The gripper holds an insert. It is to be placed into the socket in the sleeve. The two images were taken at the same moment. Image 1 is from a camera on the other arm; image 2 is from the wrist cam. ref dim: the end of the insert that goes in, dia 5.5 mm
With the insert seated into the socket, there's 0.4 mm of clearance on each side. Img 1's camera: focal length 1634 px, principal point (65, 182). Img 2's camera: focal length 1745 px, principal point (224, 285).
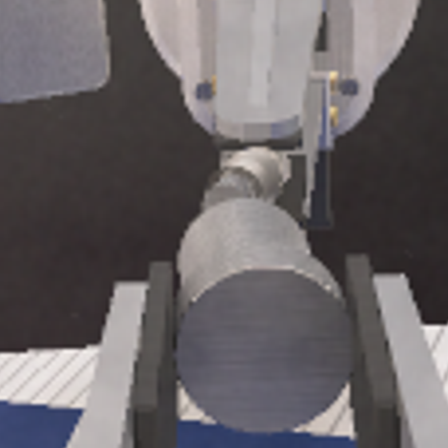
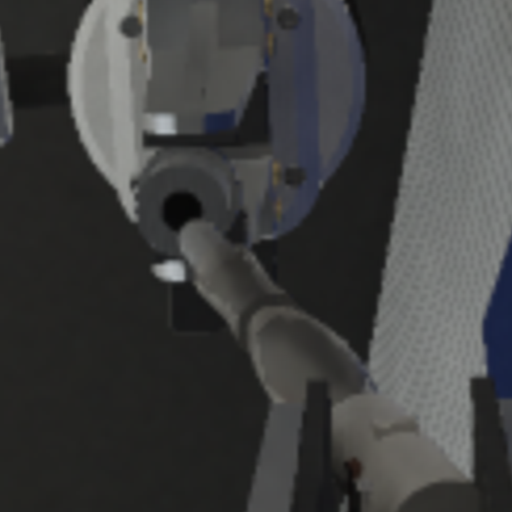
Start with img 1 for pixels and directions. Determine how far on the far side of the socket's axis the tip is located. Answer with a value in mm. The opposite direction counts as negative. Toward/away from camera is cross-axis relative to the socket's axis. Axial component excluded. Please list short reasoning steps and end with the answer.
Tip at (224, 204), socket at (243, 260)
Gap along the axis ≈ 29.8 mm
Pushed straight in, it lands at (244, 293)
Its miss has a component of 32.2 px farther from the camera
Scale that way ≈ 8.82 px/mm
Offset = 32.2 / 8.82 = 3.7 mm
Answer: 3.7
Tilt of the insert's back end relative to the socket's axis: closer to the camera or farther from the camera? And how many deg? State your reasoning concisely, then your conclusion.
Tip at (224, 204)
50 mm back along its center line: (249, 181)
If it were straight, that would be at (201, 101)
The difference has a component of 85.1 px farther from the camera
At about 6.27 px/mm, that's 85.1 / 6.27 = 13.6 mm
Its back end leans asin(13.6 / 50) = 16° that way, so its tip points closer to the camera
Answer: 16° farther
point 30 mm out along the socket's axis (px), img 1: (223, 175)
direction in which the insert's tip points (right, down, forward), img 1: [-0.17, 0.06, -0.98]
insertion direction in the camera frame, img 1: [-0.02, 0.30, -0.95]
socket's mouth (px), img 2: (181, 211)
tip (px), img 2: (198, 239)
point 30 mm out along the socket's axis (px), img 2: (169, 241)
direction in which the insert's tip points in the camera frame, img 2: [-0.23, -0.29, 0.93]
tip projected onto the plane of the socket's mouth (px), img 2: (206, 209)
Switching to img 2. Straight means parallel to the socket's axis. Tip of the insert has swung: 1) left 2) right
1
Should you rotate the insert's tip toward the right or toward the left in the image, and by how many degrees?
Toward the right, 15°
